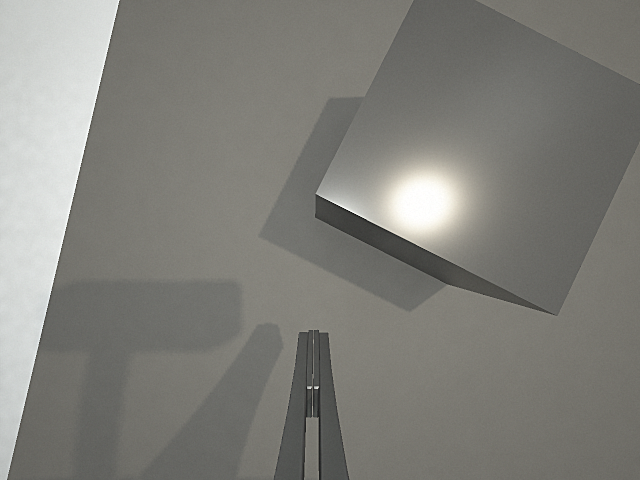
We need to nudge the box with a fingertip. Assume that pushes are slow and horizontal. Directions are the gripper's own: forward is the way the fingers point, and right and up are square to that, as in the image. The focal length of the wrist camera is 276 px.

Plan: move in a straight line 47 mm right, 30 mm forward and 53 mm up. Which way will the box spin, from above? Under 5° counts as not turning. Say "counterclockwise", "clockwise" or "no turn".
no turn

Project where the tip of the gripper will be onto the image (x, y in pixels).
[441, 181]

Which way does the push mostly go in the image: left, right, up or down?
up
